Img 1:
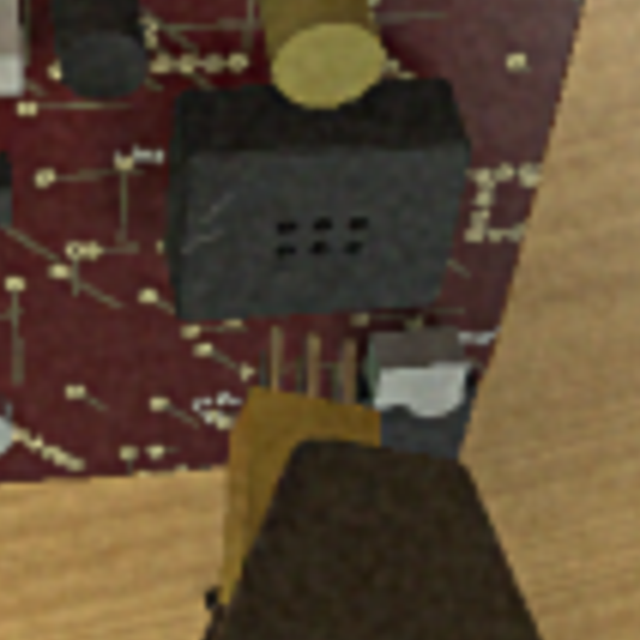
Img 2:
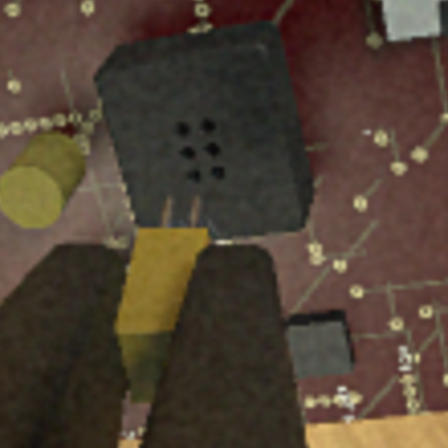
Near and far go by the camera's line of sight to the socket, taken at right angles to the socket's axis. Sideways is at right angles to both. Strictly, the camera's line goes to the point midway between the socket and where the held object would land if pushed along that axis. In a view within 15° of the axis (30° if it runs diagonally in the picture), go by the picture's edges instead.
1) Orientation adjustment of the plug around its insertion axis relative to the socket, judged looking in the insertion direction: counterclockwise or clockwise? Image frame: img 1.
counterclockwise

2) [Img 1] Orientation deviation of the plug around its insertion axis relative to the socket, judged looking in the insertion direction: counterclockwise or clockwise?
clockwise

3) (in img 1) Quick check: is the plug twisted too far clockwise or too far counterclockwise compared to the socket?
clockwise

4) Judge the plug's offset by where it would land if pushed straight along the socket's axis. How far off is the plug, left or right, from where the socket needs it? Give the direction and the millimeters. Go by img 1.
2.7 mm left

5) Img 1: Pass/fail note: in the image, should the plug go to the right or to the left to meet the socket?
To the right

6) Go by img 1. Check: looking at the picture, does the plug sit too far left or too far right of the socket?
Too far left

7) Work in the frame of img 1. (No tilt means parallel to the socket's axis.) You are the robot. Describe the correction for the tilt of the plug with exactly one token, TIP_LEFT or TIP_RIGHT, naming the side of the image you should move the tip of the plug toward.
TIP_LEFT

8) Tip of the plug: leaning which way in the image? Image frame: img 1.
Right

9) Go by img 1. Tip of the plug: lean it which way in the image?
Left
